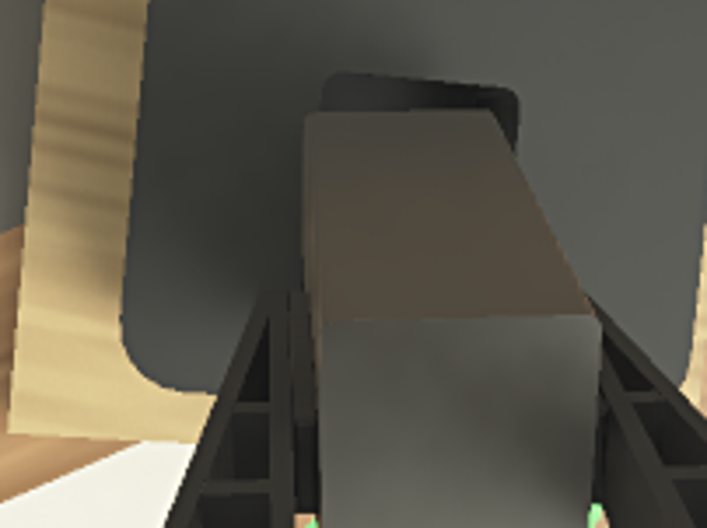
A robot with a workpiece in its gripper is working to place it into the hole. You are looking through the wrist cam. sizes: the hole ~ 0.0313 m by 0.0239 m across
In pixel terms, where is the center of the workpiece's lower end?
(397, 231)

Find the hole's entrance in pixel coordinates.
(411, 211)

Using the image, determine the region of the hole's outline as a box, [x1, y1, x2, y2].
[298, 69, 522, 348]

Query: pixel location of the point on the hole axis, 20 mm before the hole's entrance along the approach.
(446, 231)

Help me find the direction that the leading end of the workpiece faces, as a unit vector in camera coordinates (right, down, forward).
[-0.05, -0.32, 0.94]

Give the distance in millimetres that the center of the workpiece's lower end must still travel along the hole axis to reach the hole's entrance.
Hard to tell from nearly end-on: roughly 0 to 9 mm. A side view would help.

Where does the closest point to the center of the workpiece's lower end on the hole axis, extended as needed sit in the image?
(418, 215)

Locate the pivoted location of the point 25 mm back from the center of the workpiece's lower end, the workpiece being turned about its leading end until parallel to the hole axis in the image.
(443, 263)

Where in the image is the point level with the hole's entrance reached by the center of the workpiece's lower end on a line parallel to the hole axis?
(390, 227)

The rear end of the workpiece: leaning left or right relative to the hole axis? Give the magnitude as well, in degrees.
left, 5°

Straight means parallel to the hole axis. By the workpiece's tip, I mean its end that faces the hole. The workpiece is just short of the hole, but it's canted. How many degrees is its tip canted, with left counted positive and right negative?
-5°

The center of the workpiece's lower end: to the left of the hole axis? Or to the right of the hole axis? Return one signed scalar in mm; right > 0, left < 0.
-2.5

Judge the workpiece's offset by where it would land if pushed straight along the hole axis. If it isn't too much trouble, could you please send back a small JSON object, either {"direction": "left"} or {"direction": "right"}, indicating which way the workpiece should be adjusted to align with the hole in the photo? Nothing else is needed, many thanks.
{"direction": "right"}

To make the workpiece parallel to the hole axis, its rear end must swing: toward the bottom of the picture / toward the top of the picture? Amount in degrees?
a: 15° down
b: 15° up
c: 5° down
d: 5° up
b

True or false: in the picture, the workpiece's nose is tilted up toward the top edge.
True

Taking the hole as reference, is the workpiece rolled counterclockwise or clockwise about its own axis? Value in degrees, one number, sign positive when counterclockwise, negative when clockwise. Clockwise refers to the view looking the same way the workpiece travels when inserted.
7

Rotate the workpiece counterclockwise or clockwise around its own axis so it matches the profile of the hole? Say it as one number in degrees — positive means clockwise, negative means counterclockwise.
7

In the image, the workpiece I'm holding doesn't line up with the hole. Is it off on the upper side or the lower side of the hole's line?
lower

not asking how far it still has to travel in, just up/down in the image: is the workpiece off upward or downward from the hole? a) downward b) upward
a
